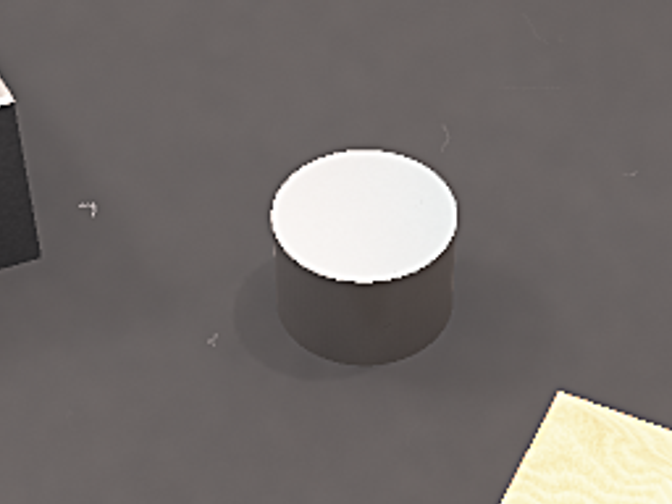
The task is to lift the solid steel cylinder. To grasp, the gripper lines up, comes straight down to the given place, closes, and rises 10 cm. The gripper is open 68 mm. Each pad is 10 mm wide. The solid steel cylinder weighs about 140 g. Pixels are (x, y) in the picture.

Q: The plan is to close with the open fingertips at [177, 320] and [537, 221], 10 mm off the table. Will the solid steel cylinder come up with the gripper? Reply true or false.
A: true
